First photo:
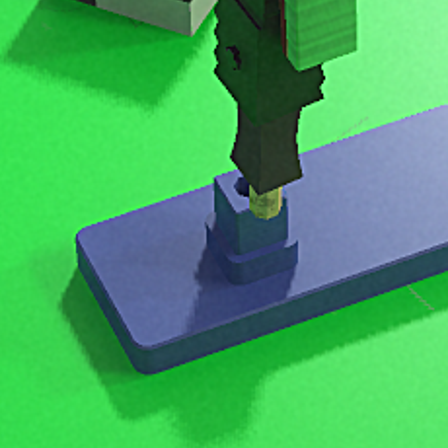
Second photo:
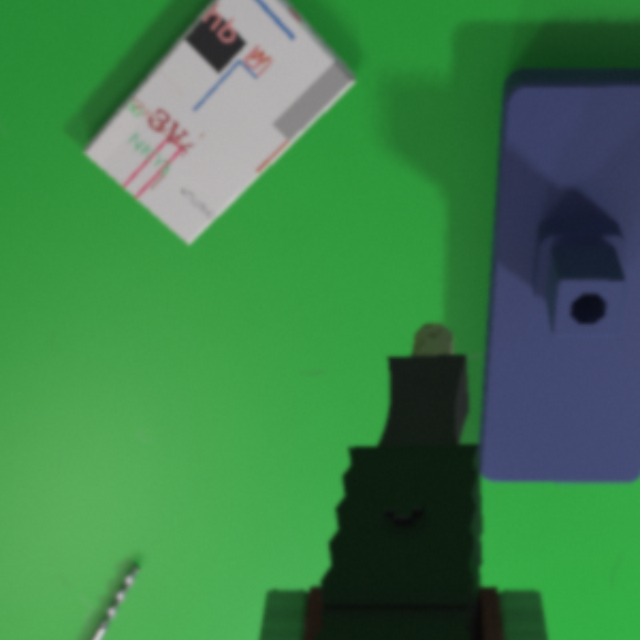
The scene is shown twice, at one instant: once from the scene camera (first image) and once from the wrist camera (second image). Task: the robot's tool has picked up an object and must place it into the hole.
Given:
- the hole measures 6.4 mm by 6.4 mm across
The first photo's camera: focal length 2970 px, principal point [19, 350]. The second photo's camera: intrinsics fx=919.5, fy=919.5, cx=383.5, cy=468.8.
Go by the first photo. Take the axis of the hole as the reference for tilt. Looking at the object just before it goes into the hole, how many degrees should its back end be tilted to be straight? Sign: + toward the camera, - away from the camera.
-3°
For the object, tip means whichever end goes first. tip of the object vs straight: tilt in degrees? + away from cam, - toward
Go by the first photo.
+3°
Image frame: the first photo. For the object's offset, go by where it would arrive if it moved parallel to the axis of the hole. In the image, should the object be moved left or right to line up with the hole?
Left
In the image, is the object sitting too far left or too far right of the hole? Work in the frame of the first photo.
Right
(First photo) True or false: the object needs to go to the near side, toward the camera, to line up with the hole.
False
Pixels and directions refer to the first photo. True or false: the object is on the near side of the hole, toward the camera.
True
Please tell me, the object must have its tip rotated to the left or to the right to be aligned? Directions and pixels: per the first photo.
To the right.
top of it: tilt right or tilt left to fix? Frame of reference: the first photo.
left
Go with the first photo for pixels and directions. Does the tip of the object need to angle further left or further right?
Further right
